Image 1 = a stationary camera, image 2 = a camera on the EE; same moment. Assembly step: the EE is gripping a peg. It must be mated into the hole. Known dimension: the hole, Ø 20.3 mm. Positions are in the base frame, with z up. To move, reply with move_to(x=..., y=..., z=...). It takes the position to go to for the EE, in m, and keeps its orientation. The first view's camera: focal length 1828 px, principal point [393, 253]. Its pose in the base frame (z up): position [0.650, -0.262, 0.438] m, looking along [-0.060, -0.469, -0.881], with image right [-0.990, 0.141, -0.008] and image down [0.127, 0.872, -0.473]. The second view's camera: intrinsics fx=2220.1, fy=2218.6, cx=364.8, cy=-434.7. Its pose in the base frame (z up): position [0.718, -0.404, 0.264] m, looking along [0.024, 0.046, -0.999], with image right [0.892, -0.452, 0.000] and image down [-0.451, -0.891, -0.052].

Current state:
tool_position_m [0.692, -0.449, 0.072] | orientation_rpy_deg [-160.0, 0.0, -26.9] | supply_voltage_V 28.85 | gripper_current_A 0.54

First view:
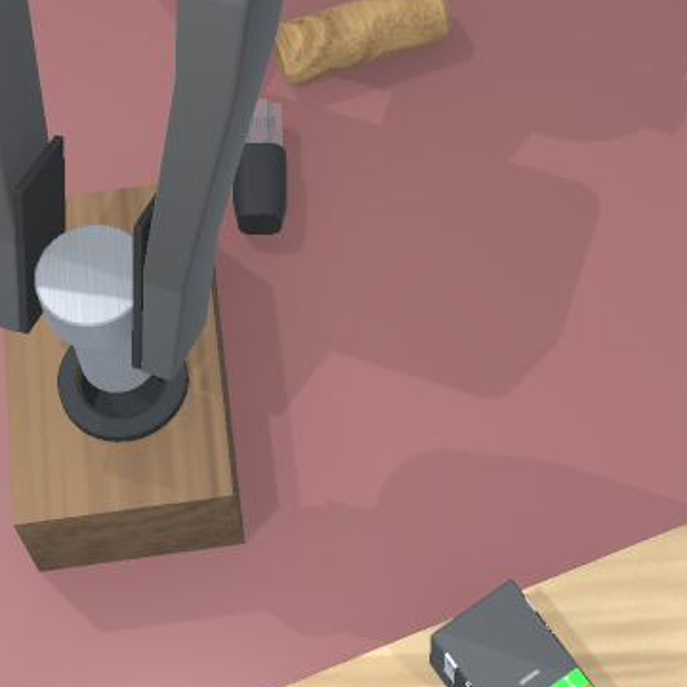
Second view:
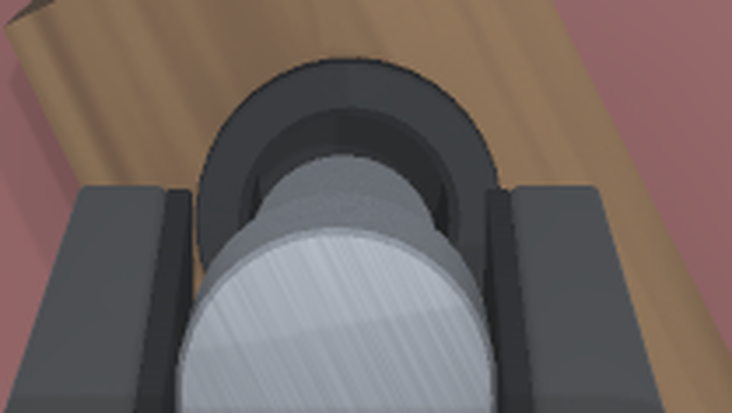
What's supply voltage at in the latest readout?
28.85 V
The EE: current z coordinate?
0.072
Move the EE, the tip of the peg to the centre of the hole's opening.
move_to(x=0.693, y=-0.449, z=0.062)
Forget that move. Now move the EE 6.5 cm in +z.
move_to(x=0.692, y=-0.449, z=0.137)
